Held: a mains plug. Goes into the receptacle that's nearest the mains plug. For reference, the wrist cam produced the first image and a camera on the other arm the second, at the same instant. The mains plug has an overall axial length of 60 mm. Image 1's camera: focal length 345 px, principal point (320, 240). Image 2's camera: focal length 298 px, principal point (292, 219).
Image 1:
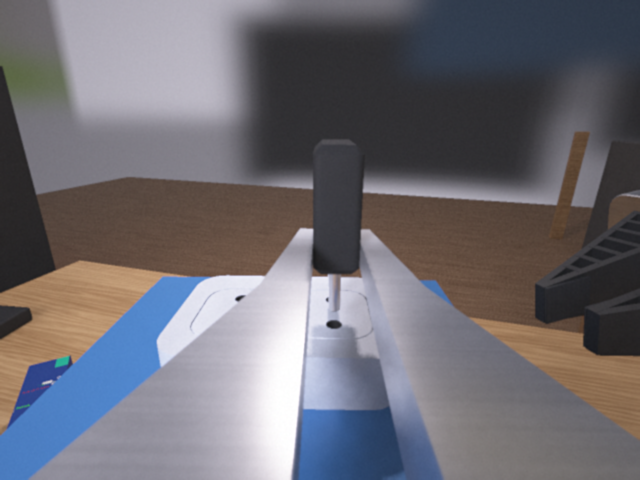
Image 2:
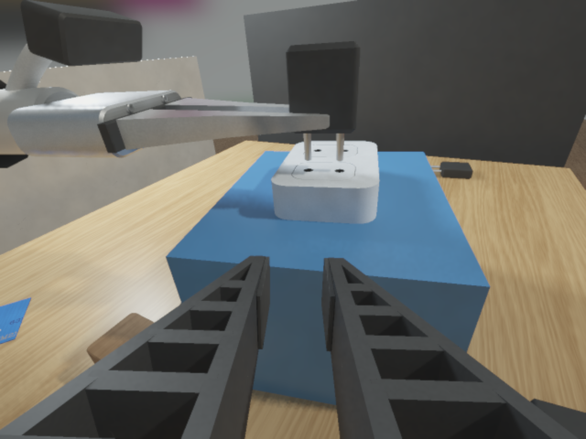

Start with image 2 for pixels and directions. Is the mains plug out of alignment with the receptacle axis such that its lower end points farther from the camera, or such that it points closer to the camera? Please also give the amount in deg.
0°

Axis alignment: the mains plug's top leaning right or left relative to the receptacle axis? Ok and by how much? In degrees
0°

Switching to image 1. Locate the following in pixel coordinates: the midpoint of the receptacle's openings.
(333, 311)

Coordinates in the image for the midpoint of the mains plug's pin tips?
(333, 297)

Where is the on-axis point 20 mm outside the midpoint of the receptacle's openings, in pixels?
(334, 266)

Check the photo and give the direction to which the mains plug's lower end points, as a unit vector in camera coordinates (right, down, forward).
[-0.01, 0.94, 0.33]

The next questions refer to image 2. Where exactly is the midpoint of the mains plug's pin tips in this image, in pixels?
(323, 160)

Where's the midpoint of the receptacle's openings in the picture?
(323, 170)

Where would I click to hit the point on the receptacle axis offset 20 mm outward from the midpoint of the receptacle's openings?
(323, 137)

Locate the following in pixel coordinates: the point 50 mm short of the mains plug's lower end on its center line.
(323, 66)

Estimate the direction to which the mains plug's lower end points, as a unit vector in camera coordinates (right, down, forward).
[0.06, 0.87, 0.50]

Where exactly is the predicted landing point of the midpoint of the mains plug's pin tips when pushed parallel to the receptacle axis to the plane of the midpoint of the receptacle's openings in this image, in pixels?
(323, 170)

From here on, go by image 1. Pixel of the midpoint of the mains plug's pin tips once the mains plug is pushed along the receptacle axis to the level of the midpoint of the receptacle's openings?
(333, 311)

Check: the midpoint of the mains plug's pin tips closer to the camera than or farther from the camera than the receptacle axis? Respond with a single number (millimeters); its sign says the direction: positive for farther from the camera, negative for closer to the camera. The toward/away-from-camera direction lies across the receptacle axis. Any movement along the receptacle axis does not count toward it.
0.0

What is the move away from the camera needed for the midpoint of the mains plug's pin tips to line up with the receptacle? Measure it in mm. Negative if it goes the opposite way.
0.0
